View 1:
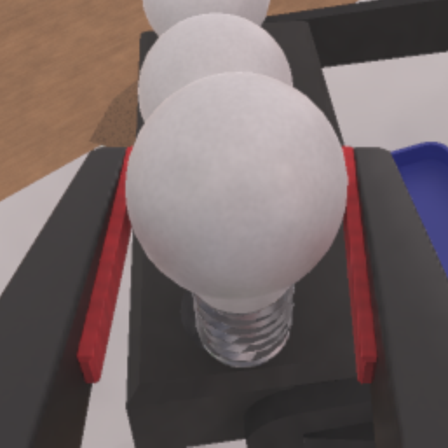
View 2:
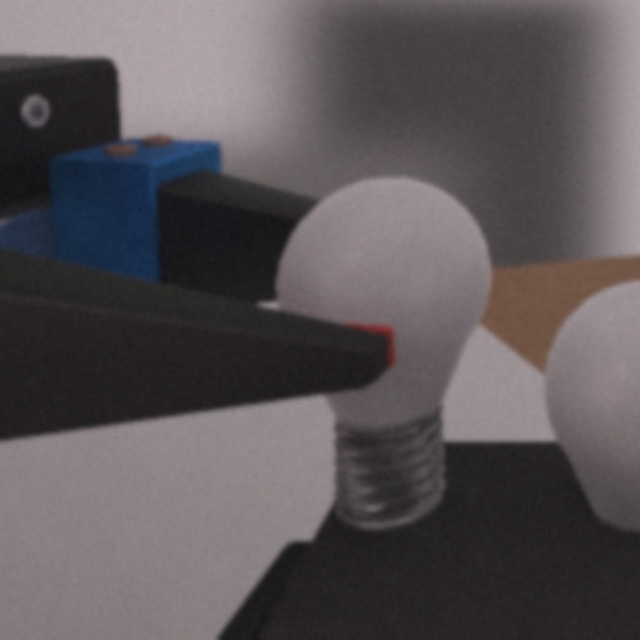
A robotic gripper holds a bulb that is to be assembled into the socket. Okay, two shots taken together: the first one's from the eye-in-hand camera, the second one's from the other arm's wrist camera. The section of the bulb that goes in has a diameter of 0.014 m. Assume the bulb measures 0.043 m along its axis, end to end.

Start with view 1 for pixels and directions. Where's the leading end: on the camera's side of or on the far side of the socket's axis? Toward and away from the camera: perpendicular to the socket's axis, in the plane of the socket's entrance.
Camera's side

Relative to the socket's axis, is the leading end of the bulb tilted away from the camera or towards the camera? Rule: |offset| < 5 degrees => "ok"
ok

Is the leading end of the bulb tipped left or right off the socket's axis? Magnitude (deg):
1 degree right

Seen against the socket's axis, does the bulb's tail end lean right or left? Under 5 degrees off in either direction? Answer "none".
none
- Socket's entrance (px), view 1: (233, 305)
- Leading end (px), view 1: (245, 322)
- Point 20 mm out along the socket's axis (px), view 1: (230, 218)
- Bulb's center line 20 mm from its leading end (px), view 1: (240, 235)
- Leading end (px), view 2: (390, 500)
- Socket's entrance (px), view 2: (417, 496)
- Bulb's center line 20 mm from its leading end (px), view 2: (388, 354)
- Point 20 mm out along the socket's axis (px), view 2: (414, 353)
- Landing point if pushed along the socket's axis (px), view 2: (390, 502)
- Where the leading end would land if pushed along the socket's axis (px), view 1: (245, 324)

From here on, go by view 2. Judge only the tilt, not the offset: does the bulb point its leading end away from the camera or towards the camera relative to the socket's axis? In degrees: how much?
1 degree towards
